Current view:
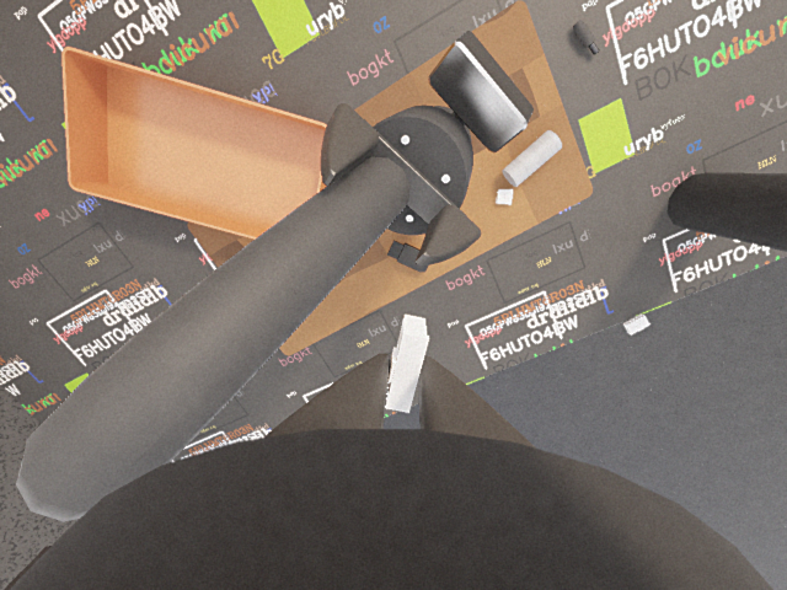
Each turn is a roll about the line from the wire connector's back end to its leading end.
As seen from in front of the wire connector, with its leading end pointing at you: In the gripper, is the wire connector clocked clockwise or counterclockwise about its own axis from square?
counterclockwise

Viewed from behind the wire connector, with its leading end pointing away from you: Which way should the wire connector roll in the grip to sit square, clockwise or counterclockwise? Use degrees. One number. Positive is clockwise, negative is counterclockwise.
-9

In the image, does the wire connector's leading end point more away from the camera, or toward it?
away

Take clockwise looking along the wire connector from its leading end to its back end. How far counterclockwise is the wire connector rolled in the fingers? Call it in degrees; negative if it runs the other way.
9
